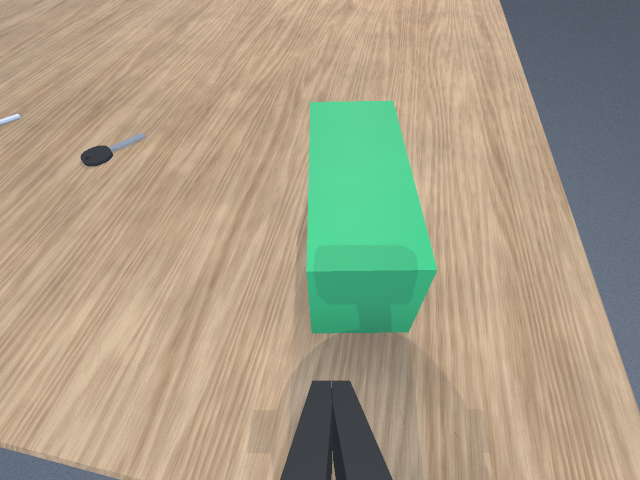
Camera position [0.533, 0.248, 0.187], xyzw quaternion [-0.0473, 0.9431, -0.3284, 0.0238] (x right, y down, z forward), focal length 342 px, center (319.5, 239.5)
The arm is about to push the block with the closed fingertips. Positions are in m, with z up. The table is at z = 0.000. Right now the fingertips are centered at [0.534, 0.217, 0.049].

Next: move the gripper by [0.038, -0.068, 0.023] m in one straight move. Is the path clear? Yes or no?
Yes

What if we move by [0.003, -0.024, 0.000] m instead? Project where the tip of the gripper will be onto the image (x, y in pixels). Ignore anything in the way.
[328, 341]
